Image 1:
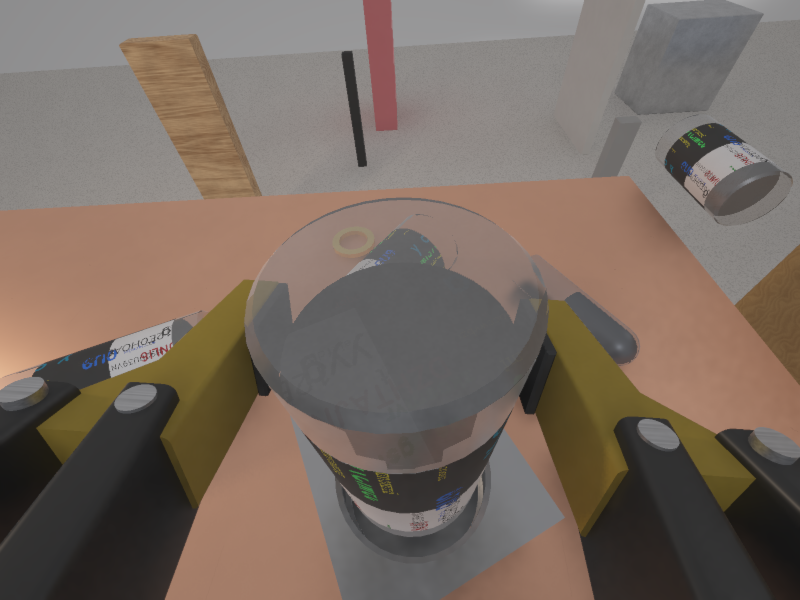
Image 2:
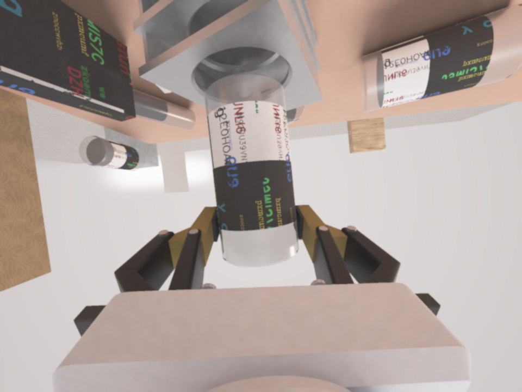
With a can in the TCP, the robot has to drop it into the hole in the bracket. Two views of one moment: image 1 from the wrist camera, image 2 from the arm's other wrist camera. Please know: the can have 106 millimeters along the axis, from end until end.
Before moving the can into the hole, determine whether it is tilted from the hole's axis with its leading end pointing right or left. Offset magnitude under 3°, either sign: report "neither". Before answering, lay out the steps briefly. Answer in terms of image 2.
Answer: Leading end at (244, 94)
50 mm back along its center line: (252, 170)
If it were straight, that would be at (252, 170)
The difference has a component of 0.0 px right
At about 1.49 px/mm, that's 0.0 / 1.49 = 0.0 mm
Its back end leans asin(0.0 / 50) = 0° that way
=> neither
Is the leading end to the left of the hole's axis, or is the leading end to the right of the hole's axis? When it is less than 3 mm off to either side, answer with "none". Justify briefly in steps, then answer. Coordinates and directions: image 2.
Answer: Leading end at (244, 94), hole at (242, 82)
Gap along the axis ≈ 7.3 mm
Pushed straight in, it lands at (243, 83)
Its miss has a component of 0.4 px right
Scale that way ≈ 1.52 px/mm
Offset = 0.4 / 1.52 = 0.3 mm
=> none
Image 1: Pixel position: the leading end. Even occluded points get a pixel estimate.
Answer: (411, 460)
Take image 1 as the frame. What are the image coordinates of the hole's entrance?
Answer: (412, 467)
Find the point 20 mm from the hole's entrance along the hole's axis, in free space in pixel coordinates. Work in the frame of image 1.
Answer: (410, 452)
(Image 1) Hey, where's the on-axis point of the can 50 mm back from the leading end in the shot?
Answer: (406, 410)
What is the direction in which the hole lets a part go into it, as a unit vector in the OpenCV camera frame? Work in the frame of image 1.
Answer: [0.05, 0.64, 0.76]
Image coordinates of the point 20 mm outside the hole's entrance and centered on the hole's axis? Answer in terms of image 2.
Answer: (246, 113)
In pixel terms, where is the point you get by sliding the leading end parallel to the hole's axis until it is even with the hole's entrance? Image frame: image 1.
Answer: (411, 465)
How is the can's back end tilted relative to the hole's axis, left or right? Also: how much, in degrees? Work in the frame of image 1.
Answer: 0°
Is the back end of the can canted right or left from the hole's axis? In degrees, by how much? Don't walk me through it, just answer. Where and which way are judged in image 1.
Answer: 0°
